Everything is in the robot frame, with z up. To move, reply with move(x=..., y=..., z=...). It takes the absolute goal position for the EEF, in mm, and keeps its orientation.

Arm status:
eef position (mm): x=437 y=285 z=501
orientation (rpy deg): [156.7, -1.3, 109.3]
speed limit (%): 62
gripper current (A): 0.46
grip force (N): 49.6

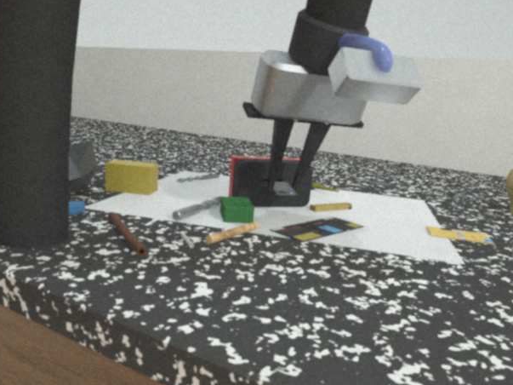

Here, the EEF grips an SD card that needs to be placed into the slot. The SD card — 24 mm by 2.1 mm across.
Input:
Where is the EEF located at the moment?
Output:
x=437 y=285 z=501

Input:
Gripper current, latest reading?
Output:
0.46 A
